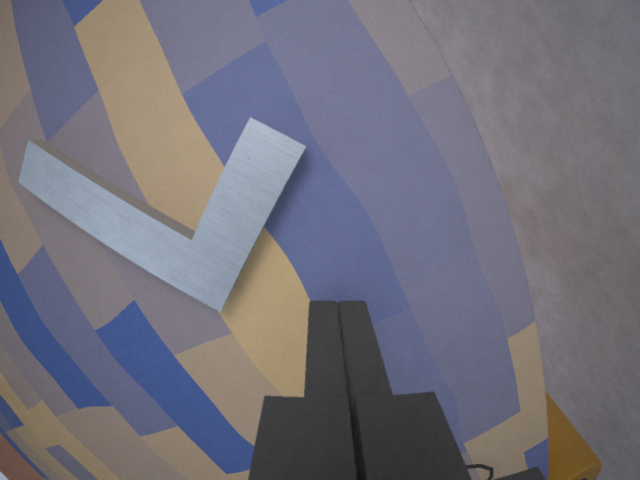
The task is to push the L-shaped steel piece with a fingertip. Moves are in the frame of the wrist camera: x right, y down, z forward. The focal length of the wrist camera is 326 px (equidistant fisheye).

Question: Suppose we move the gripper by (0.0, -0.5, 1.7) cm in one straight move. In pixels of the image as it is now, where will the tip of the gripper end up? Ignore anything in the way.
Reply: (335, 297)

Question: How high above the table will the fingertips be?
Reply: -1.3 cm

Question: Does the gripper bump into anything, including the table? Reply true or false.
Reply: true

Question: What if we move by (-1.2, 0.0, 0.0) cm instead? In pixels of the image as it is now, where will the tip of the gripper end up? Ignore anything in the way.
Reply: (312, 313)

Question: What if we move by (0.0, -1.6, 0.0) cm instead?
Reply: (337, 281)

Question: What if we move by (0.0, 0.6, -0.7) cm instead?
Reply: (337, 328)
